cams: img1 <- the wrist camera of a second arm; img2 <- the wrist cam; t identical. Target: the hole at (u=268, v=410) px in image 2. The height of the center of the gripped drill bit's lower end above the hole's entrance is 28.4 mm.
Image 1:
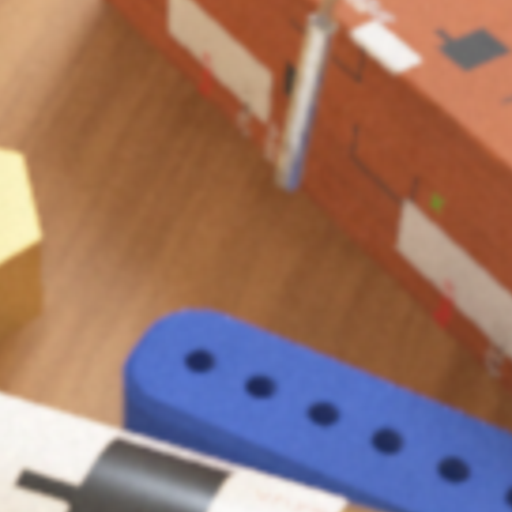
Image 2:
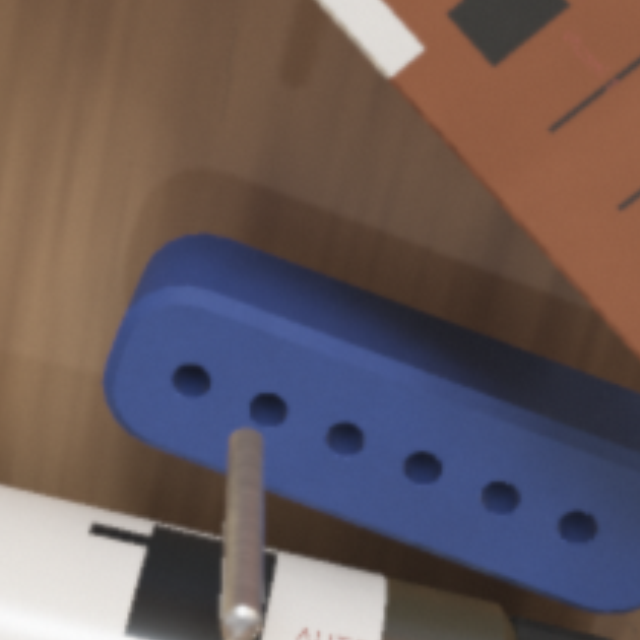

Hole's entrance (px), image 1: [260, 387]
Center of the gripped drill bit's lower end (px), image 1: [287, 181]
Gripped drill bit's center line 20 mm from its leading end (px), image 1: [312, 72]
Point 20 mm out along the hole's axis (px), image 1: [269, 285]
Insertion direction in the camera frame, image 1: [0.05, 0.69, 0.73]
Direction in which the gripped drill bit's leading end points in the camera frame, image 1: [-0.02, 0.60, 0.80]
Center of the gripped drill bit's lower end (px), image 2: [246, 441]
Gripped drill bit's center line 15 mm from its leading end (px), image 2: [243, 532]
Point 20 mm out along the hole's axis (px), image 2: [249, 496]
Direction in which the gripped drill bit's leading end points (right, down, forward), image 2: [0.09, -0.49, 0.86]
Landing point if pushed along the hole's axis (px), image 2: [274, 324]
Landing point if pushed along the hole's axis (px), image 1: [274, 330]

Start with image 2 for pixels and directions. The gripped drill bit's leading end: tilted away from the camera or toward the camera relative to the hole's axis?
Toward

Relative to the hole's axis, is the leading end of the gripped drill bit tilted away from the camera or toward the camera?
Toward

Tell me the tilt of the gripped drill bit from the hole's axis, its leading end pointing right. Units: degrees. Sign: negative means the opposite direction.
-6

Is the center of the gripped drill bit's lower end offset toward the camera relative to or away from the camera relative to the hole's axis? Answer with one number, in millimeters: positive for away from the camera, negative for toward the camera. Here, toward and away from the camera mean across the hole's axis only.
-10.6

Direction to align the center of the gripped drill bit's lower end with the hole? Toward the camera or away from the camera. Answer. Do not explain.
Away

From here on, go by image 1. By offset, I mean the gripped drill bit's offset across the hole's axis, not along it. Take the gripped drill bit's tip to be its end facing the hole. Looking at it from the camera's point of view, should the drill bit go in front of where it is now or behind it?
front

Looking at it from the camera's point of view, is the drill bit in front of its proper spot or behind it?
behind

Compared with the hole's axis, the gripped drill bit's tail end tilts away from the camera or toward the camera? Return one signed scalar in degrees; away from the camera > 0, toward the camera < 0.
-6

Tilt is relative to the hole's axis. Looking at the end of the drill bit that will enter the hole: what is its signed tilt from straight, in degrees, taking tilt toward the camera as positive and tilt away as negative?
-6°

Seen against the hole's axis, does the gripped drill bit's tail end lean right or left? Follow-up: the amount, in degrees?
Right, 5°
